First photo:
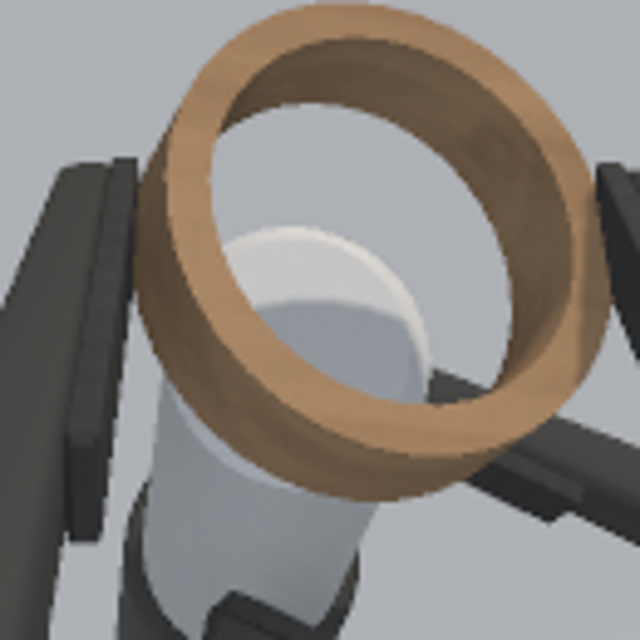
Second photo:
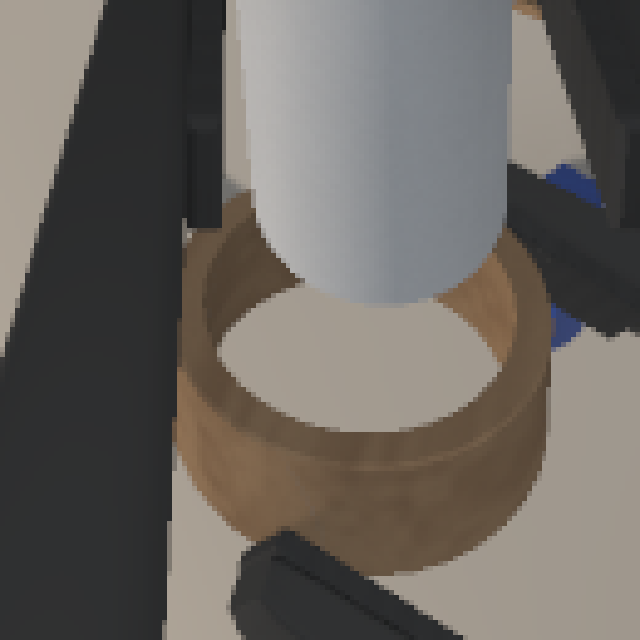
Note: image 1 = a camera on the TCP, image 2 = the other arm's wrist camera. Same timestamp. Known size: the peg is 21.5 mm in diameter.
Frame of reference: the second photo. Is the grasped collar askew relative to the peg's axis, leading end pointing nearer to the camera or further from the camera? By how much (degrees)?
Further, 12.3°
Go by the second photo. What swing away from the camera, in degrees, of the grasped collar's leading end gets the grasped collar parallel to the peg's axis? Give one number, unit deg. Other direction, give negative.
-12.3
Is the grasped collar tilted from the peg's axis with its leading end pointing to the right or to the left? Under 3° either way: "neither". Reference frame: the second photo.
neither
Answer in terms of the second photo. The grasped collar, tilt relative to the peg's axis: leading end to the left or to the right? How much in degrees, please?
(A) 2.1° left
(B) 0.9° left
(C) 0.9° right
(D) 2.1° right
D
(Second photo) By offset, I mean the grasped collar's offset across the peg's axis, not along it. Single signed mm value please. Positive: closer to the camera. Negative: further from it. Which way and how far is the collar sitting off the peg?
1.6
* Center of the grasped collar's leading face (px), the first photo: (344, 266)
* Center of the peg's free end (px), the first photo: (301, 340)
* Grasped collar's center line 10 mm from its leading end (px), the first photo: (393, 210)
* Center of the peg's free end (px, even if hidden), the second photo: (379, 201)
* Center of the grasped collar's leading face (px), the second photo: (358, 297)
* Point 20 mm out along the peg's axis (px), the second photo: (383, 349)
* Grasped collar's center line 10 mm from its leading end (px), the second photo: (357, 390)
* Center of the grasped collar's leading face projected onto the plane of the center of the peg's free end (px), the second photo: (355, 218)
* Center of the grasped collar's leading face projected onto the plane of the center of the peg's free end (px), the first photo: (327, 322)
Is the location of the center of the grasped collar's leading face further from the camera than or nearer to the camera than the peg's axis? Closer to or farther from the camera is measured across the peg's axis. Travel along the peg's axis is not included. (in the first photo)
Further
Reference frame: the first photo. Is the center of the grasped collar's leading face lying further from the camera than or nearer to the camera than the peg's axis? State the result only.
Further
